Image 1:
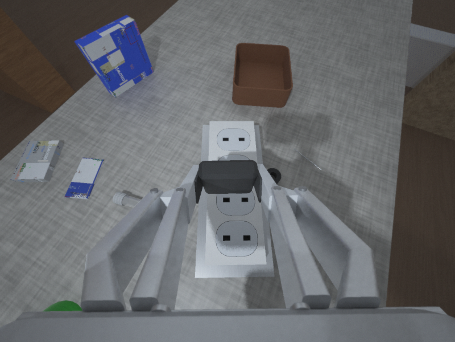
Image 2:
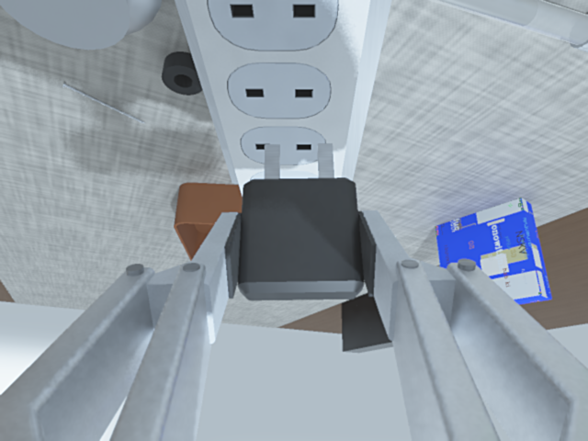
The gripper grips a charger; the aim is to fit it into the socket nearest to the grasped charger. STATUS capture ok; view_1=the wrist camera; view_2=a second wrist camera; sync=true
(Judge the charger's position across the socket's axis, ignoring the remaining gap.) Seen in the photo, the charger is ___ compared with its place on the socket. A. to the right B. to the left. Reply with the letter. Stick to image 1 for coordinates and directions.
B

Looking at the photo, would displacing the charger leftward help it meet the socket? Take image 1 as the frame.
No

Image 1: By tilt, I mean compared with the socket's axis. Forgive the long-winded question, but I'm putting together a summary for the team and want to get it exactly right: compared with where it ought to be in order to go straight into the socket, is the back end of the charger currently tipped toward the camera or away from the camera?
Toward

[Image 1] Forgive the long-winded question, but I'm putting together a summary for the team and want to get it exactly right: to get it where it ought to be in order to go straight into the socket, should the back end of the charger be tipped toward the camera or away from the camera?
Away
